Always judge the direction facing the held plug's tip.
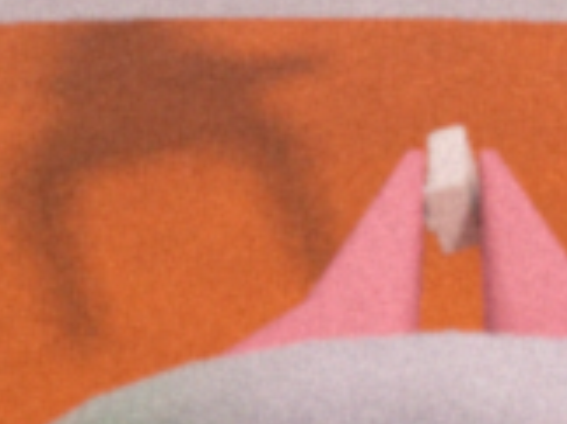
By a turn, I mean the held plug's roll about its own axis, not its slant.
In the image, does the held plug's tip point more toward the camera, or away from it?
Away
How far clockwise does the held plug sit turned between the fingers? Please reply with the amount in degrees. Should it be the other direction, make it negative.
17
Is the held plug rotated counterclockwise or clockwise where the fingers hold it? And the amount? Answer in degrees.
Clockwise, 17°
